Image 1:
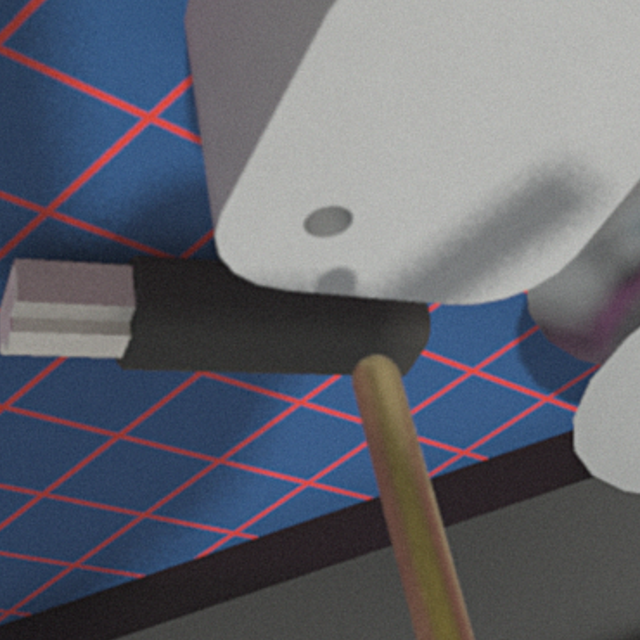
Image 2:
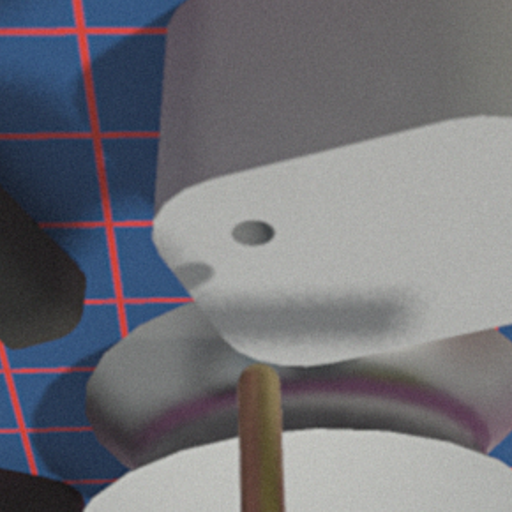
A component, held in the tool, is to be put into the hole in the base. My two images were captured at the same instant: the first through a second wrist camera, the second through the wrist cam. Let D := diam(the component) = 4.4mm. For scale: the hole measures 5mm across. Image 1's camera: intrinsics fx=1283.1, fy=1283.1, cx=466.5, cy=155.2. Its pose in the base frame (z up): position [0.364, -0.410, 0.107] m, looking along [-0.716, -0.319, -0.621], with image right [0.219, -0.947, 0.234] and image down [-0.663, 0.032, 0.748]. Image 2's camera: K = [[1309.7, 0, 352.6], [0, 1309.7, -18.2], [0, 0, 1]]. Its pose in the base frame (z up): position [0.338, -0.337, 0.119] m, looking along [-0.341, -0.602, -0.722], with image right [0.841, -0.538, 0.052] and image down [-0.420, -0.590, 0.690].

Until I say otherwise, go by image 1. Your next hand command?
Tilt the component's back end 2 deg left, pivoting on its leading end. Shift the component 1.2 mm left and 0.6 mm to the near side. Then slide it straight in.
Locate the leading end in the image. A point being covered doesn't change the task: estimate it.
(371, 359)
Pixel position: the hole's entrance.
(328, 221)
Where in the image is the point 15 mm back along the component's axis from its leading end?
(410, 509)
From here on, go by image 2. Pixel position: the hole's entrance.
(253, 233)
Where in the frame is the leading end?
(258, 365)
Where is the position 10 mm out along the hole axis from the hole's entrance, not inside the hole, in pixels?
(252, 310)
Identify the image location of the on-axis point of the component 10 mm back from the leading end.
(261, 457)
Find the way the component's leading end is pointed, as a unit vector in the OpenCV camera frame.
[-0.08, -0.70, 0.71]
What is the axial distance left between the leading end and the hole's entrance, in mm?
16.0
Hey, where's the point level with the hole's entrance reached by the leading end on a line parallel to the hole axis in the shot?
(258, 239)
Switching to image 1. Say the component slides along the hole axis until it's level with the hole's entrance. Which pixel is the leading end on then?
(340, 222)
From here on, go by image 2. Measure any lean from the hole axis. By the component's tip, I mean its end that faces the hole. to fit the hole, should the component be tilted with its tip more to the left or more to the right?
right
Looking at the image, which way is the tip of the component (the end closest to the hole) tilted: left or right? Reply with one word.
left
